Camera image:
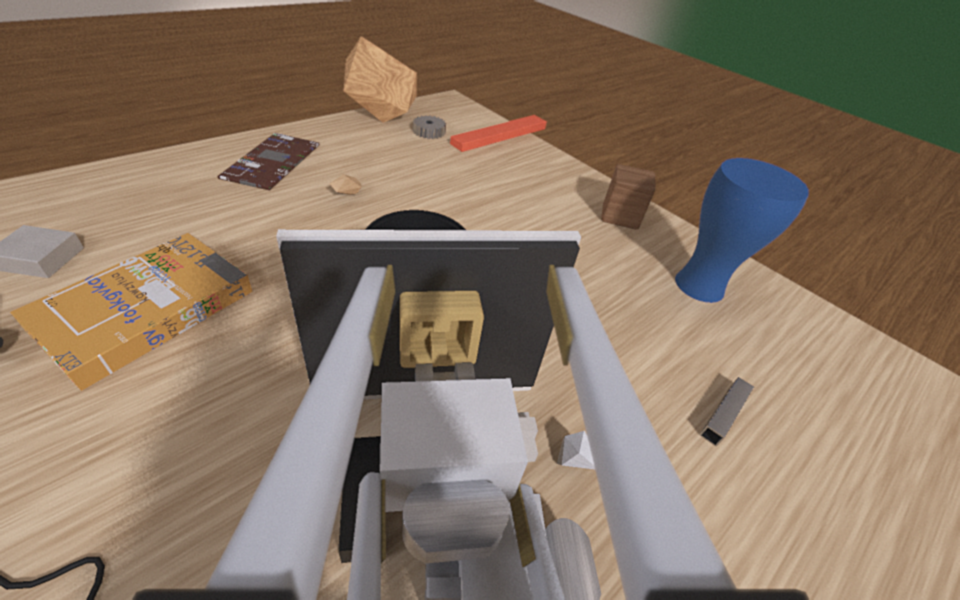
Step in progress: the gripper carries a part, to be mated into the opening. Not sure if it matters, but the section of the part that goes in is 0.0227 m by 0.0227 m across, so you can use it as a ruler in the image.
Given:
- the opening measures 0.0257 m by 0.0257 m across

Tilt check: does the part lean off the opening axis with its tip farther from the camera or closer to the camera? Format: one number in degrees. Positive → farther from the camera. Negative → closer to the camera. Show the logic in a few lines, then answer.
If it were straight, the part would be seen about 54° from end-on
It's seen about 54° from end-on
Its back end leans 54 - 54 = 0°
=> 0

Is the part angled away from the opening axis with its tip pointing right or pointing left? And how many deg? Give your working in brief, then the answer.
Tip at [442, 379]
50 mm back along its center line: [453, 501]
If it were straight, that would be at [456, 501]
The difference has a component of 3.3 px left
At about 3.0 px/mm, that's 3.3 / 3.0 = 1.1 mm
Its back end leans asin(1.1 / 50) = 1° that way, so its tip points right
=> Right, 1°

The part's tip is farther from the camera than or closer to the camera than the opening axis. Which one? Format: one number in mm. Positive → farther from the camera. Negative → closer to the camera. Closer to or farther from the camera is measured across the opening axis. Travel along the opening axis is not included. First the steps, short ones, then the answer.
Tip at [442, 379], opening at [440, 341]
Gap along the axis ≈ 15.1 mm
Pushed straight in, it lands at [439, 350]
Its miss has a component of 8.4 px farther from the camera
Scale that way ≈ 1.49 px/mm
Offset = 8.4 / 1.49 = 5.6 mm
=> 5.6

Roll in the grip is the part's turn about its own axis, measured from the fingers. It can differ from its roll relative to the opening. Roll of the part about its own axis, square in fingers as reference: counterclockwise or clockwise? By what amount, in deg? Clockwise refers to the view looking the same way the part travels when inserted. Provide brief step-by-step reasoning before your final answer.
Across its tip, its midline runs from [416, 379] to [468, 378]
Square in the fingers, that would run from [417, 374] to [466, 383]
So it's rolled about 19° counterclockwise
=> Counterclockwise, 19°

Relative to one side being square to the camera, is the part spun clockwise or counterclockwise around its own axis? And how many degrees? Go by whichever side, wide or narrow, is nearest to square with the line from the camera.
Clockwise, 7°

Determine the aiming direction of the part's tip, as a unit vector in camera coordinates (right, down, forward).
[-0.11, -0.70, 0.71]

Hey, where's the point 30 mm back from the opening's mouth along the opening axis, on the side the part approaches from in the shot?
[447, 401]
